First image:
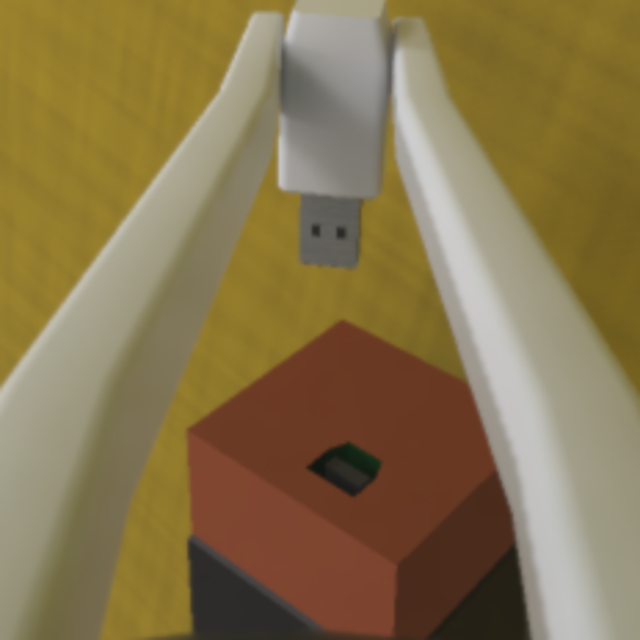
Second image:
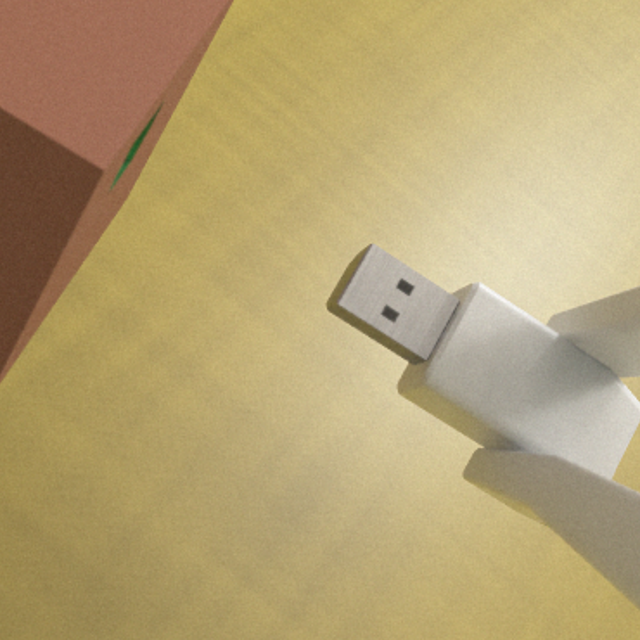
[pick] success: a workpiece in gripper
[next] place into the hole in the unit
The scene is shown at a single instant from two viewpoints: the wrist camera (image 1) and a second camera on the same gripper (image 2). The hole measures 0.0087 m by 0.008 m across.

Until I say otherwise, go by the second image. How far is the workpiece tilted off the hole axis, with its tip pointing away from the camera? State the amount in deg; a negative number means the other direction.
-1
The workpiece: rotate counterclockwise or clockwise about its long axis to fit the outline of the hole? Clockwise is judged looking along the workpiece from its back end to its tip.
clockwise
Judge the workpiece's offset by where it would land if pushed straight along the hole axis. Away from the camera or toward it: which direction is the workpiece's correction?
Toward the camera.
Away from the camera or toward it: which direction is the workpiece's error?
Away from the camera.
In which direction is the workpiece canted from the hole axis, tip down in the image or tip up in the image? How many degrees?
1° up
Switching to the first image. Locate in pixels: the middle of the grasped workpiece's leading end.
[330, 253]
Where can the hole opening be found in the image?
[347, 466]
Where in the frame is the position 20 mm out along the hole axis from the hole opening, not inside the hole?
[350, 349]
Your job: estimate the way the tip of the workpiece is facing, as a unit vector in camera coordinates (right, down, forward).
[-0.03, 0.91, 0.41]
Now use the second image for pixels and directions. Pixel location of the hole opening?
[134, 149]
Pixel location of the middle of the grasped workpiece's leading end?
[344, 278]
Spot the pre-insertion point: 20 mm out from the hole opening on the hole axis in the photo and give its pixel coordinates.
[315, 260]
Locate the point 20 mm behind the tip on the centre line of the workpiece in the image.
[491, 372]
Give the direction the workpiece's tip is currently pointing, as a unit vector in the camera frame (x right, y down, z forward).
[-0.82, -0.51, -0.26]
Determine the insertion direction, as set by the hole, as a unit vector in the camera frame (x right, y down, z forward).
[-0.83, -0.50, -0.25]
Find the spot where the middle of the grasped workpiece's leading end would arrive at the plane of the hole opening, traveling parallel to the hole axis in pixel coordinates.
[142, 154]
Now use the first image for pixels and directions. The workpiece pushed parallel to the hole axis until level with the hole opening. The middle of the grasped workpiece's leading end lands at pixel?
[328, 395]
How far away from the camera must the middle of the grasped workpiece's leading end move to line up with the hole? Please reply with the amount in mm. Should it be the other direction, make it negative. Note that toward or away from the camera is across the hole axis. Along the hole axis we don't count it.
-14.8
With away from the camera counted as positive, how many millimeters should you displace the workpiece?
-14.8 mm
